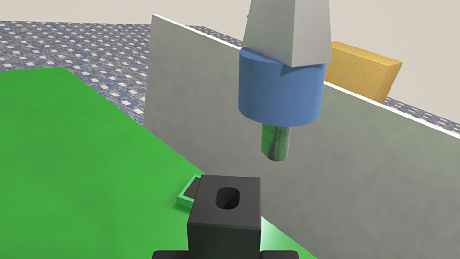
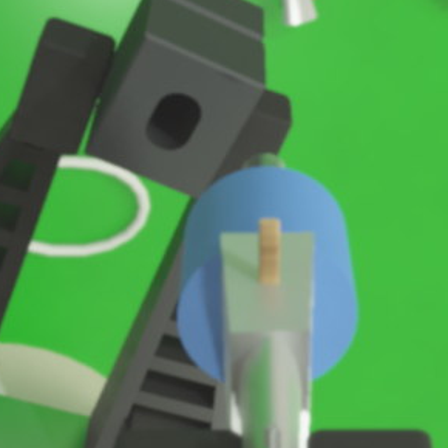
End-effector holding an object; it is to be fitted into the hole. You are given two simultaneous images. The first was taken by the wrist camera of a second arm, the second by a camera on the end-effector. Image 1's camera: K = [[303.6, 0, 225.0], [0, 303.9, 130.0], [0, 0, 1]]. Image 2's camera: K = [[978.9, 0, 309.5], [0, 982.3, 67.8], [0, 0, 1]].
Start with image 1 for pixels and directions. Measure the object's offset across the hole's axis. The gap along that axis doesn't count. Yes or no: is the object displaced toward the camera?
No

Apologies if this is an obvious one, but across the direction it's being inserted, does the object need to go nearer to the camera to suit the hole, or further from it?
nearer

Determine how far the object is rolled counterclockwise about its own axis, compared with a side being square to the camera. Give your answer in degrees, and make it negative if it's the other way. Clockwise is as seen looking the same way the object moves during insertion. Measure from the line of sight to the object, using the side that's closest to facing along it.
32

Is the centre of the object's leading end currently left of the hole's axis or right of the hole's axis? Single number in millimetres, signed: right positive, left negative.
9.6

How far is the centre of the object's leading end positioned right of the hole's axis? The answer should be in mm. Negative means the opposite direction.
9.6

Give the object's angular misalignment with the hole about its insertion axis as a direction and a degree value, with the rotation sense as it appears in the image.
anticlockwise 27 deg

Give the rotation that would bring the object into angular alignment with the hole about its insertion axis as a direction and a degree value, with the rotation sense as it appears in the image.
clockwise 27 deg

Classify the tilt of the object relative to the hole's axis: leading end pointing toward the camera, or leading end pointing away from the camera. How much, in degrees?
0°
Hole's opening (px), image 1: (227, 197)
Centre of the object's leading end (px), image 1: (273, 153)
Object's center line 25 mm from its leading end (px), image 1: (283, 33)
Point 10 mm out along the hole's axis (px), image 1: (227, 159)
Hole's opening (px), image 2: (173, 121)
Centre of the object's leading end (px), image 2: (263, 179)
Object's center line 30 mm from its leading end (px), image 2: (269, 392)
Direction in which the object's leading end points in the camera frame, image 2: [-0.06, -0.46, 0.89]
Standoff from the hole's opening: 10.1 mm
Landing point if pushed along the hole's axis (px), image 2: (262, 130)
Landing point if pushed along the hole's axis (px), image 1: (270, 190)
